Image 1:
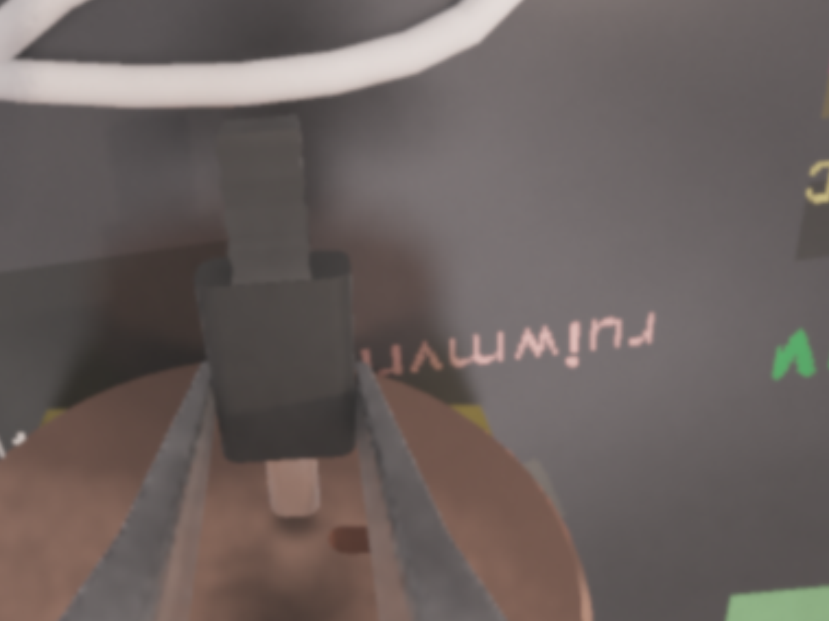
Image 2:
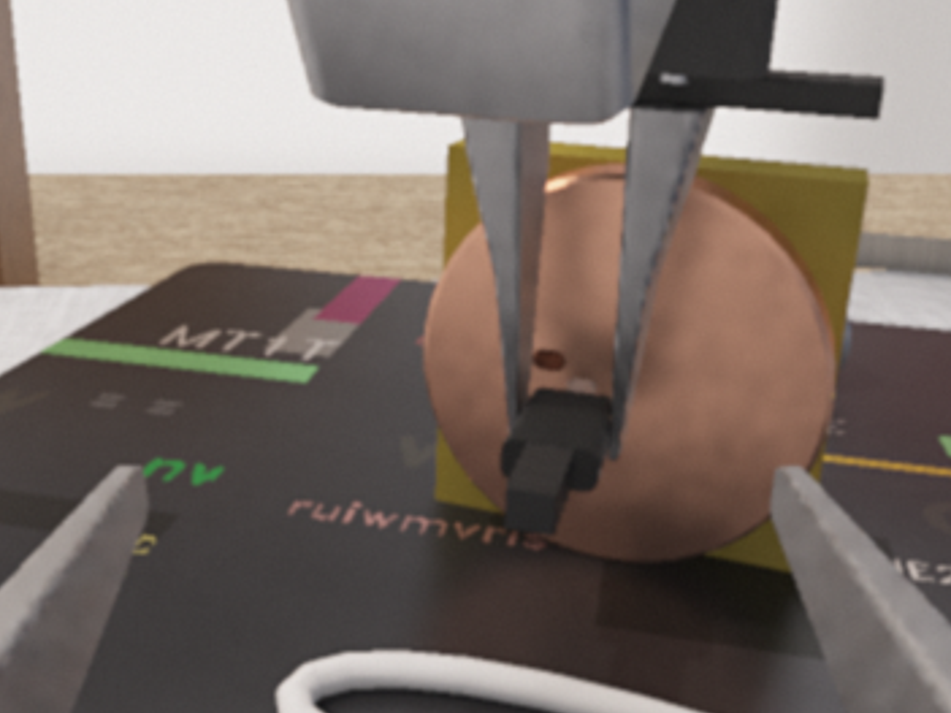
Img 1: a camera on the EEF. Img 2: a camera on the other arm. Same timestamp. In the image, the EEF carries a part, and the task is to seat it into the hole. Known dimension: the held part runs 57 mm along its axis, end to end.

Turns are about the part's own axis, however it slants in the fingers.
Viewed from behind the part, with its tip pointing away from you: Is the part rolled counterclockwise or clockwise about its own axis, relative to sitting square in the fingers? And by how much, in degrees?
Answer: 0°

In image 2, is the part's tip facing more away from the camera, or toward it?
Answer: Away
